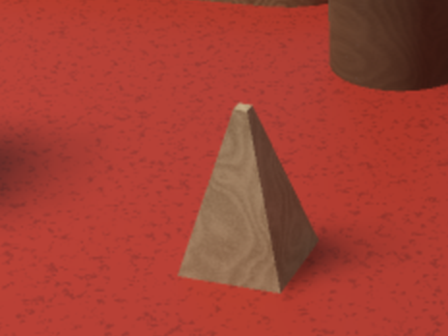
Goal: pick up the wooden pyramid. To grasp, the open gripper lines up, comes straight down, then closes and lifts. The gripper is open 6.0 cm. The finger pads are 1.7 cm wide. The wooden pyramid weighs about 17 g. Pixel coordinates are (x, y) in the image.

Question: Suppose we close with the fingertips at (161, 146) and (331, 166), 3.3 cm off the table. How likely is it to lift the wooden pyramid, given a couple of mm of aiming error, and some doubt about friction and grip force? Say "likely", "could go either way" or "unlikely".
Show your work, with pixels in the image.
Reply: Way in: clear.
The fingers overlap it by 2.3 cm from their tips.
Width at the pads: 1.7 cm
Once gripped, the pads press on it about 15° from head-on.
Weight: about 17 g
Center of mass: (247, 216), 0.5 cm horizontally from the middle of where it's gripped
The pads can hold that.
Answer: likely
